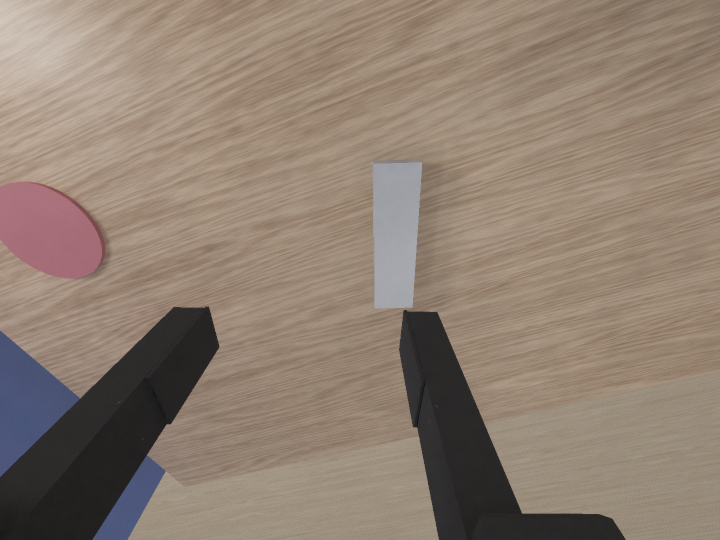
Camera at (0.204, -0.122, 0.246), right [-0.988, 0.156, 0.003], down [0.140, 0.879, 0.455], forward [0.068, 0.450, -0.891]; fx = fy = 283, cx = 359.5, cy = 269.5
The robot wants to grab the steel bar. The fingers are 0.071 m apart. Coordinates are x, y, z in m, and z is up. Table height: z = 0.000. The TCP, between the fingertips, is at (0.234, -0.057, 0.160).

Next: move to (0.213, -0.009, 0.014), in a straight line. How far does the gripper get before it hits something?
About 0.147 m

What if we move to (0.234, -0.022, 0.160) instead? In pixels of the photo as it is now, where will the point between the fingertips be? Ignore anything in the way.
(327, 391)

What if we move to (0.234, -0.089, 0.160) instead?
(284, 251)

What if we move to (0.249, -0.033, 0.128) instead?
(300, 329)

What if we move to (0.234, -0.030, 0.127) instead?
(330, 327)

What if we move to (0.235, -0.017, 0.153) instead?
(327, 387)

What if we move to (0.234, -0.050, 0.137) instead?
(319, 309)

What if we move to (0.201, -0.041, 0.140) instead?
(393, 319)

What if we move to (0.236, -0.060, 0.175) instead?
(291, 352)
